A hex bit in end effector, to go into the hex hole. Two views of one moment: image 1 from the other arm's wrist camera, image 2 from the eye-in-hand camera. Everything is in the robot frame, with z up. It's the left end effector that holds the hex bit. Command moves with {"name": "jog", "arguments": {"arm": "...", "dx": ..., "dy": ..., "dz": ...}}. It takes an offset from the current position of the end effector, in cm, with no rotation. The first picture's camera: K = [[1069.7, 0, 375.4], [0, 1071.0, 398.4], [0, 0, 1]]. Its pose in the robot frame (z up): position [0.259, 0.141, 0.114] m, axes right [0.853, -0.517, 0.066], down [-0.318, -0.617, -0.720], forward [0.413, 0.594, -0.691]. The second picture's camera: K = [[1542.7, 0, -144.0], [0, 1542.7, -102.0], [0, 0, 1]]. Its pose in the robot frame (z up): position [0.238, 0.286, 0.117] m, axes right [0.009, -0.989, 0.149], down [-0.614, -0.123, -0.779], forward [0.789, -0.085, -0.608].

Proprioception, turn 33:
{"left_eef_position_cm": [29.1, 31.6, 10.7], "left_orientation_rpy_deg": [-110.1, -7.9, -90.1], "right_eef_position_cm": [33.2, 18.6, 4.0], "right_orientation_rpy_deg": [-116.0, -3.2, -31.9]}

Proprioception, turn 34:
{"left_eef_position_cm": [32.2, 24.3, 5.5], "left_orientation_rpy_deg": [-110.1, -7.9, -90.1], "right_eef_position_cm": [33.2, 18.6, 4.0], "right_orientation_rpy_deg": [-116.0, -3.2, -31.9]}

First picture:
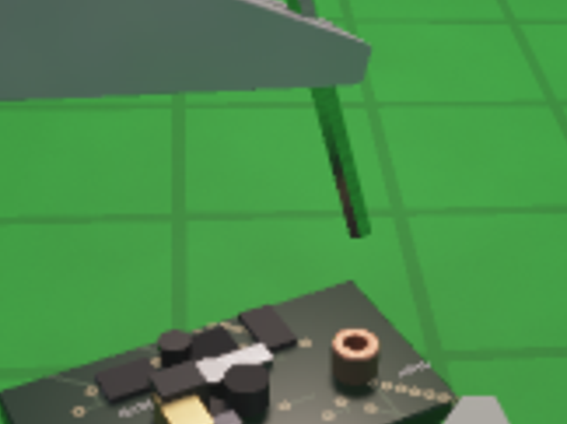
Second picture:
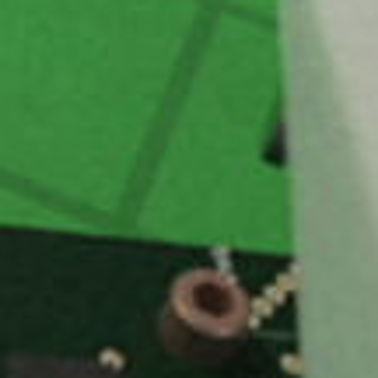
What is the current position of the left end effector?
[32.2, 24.3, 5.5]
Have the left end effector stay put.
{"name": "jog", "arguments": {"arm": "left", "dx": 0.0, "dy": 0.0, "dz": 0.0}}
